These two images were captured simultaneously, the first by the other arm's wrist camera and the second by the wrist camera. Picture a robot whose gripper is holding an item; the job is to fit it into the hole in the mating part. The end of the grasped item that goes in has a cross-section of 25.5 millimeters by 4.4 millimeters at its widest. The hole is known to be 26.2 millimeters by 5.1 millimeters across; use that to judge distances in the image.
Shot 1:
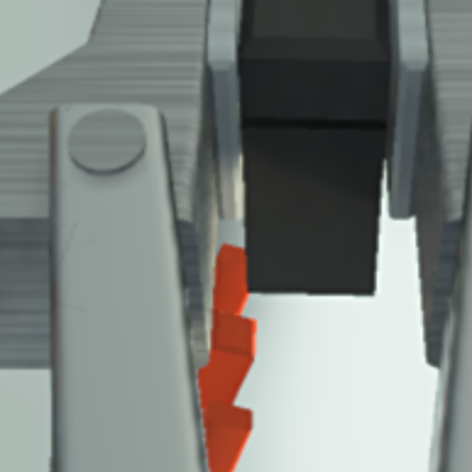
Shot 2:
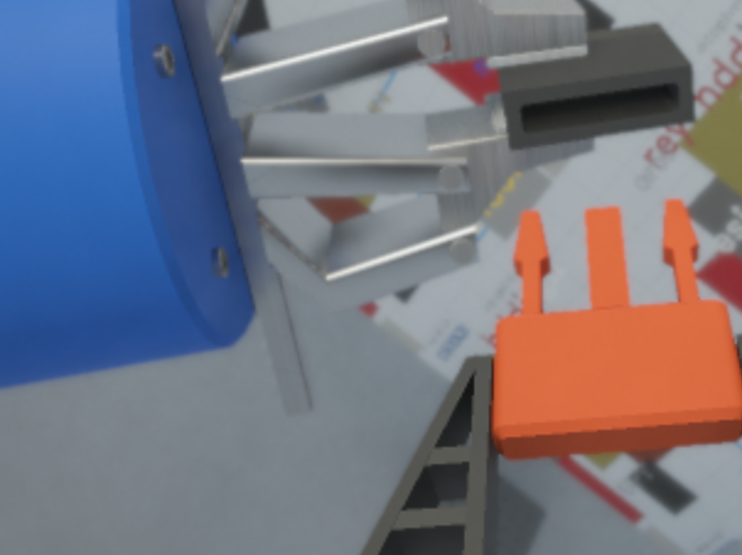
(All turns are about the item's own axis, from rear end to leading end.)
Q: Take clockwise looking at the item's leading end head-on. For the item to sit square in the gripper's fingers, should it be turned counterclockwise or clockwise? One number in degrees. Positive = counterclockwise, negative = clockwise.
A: 0
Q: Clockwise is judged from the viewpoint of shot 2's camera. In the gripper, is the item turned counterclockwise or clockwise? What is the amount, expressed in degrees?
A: 0°
